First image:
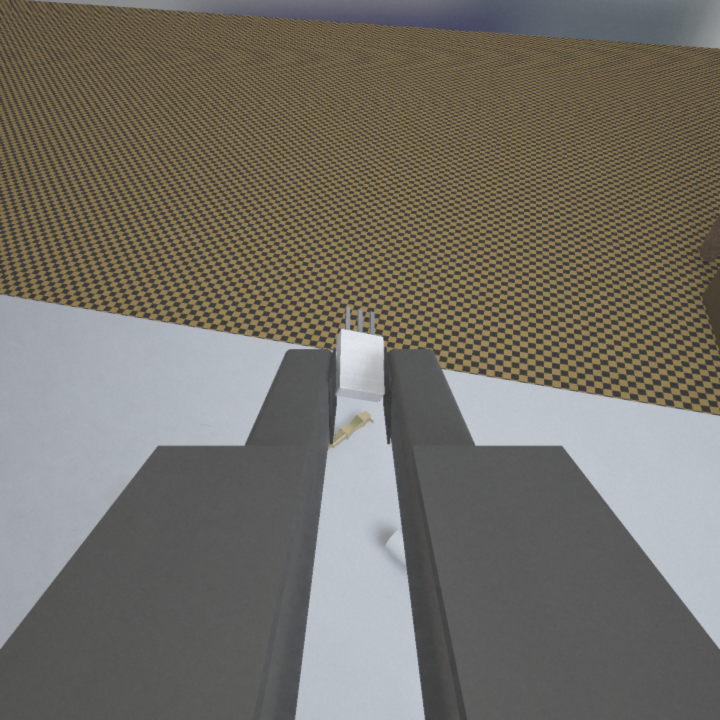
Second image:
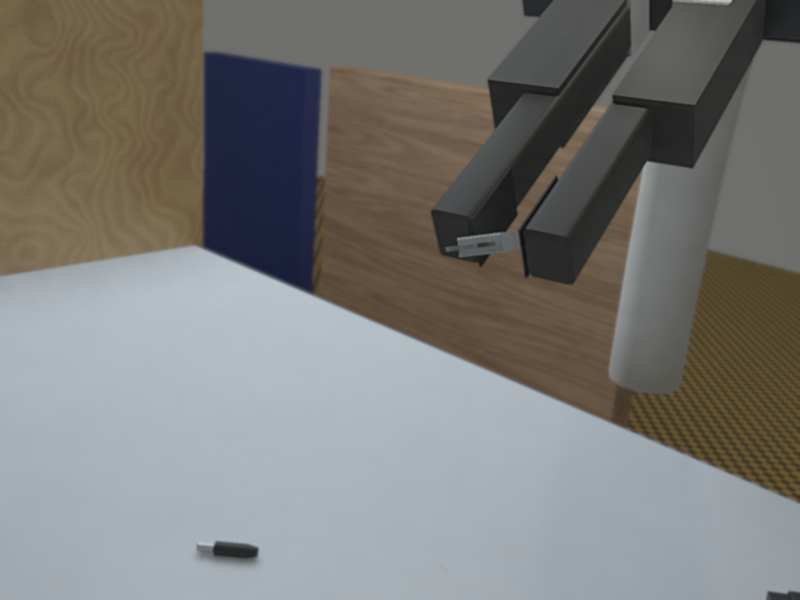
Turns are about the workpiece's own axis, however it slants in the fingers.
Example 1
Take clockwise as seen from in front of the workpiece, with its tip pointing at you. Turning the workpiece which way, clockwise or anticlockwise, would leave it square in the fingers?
Clockwise
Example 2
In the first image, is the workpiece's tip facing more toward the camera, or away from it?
Away
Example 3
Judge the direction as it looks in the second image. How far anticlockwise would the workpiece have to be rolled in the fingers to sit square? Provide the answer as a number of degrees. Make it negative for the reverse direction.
-18
